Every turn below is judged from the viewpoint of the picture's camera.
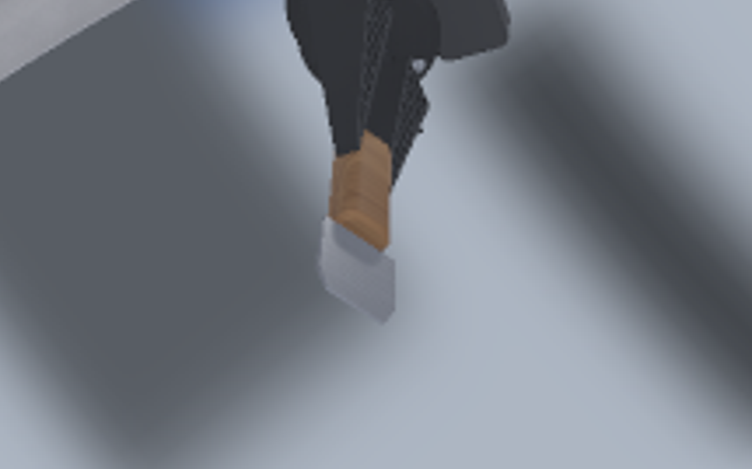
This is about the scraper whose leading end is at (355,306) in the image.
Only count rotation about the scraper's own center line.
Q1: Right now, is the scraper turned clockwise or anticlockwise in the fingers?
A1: anticlockwise
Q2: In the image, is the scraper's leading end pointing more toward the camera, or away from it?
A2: toward
